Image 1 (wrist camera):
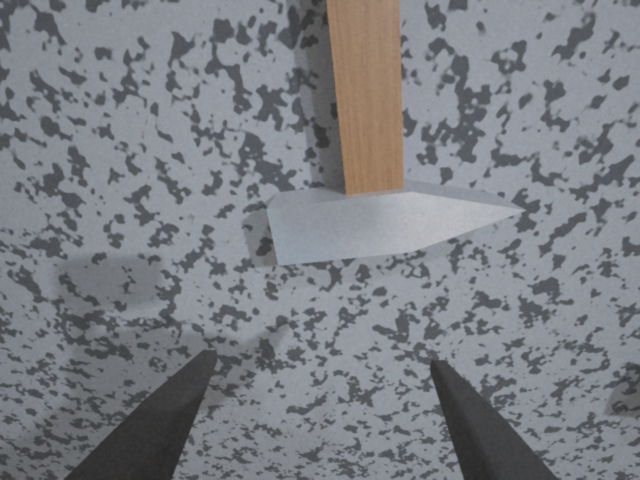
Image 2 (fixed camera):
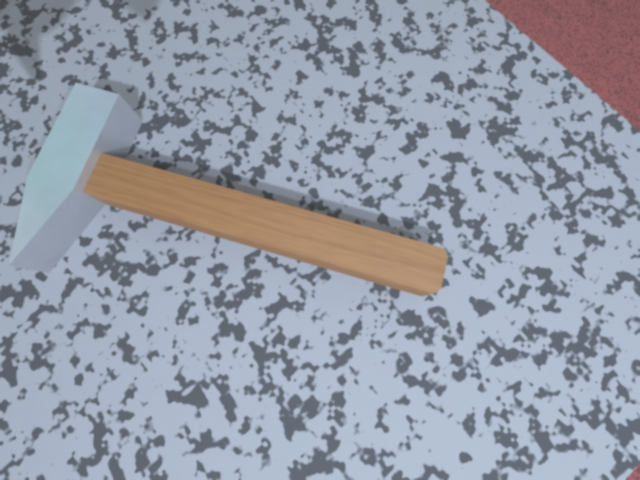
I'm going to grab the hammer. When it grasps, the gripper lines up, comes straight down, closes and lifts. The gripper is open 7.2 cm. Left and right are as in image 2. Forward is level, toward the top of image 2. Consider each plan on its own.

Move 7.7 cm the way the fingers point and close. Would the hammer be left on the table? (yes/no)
yes

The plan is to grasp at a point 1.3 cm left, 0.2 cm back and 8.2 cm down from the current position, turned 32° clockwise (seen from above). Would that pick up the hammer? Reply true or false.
false
